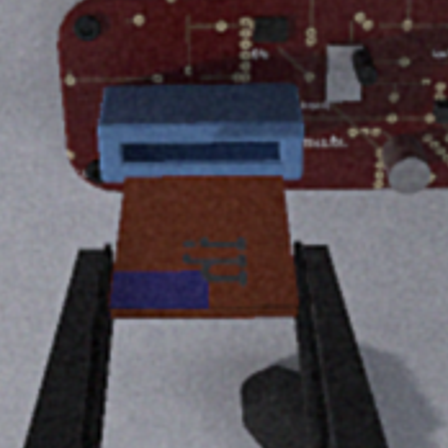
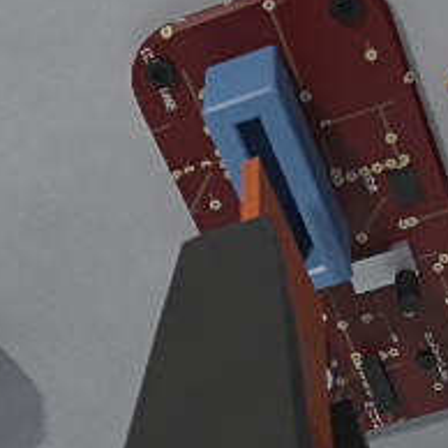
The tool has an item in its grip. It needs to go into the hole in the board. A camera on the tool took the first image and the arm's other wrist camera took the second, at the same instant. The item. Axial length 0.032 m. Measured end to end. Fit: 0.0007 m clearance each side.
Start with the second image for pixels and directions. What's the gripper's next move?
It's lined up and straight, so slide it straight in.
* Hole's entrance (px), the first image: [201, 153]
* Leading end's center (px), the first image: [203, 180]
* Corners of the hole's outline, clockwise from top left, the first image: [121, 145], [281, 142], [280, 161], [122, 163]
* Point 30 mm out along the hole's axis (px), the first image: [201, 265]
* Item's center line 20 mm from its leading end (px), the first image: [203, 257]
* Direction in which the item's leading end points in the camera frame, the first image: [0.04, -0.53, 0.85]
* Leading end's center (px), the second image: [283, 234]
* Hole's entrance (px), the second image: [280, 199]
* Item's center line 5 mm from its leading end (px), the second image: [284, 254]
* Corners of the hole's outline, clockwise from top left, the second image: [235, 126], [259, 118], [323, 267], [300, 274]
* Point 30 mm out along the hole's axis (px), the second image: [283, 329]
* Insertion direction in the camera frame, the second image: [0.03, -0.53, 0.85]
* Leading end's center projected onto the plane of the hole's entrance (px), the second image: [282, 201]
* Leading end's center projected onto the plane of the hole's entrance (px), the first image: [203, 152]
